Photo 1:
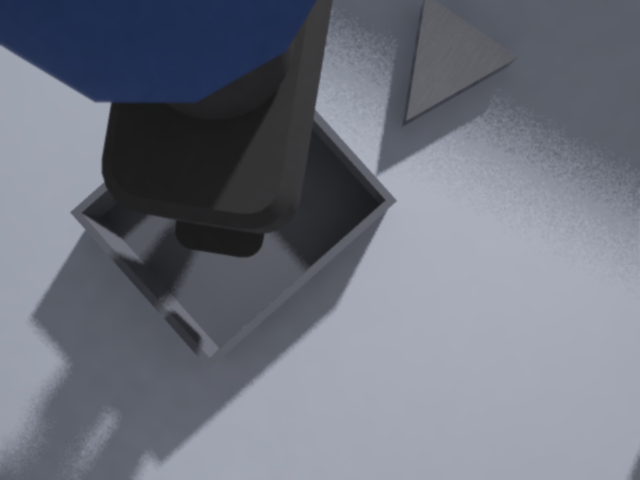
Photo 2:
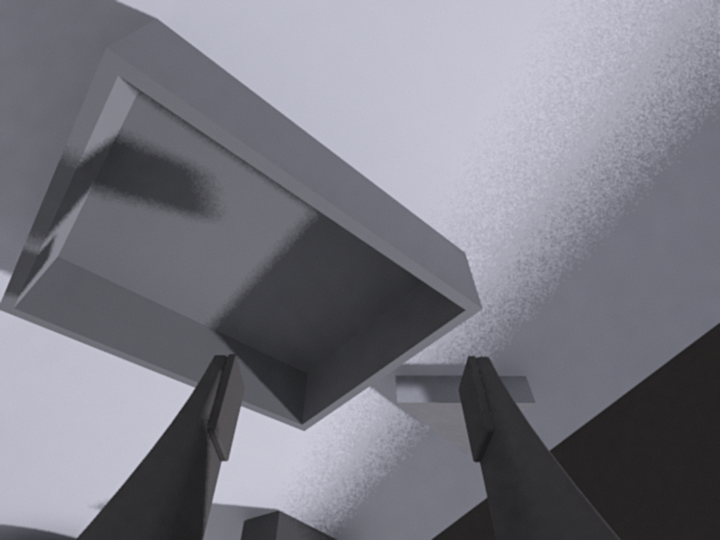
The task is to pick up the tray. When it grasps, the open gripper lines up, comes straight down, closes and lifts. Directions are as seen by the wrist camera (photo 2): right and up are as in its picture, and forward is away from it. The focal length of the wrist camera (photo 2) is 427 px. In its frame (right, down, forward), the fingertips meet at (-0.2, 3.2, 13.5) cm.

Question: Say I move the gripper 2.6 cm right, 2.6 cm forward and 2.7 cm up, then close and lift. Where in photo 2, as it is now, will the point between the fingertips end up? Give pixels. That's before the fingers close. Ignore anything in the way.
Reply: (421, 282)

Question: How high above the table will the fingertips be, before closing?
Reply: 1.3 cm

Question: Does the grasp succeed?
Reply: Yes
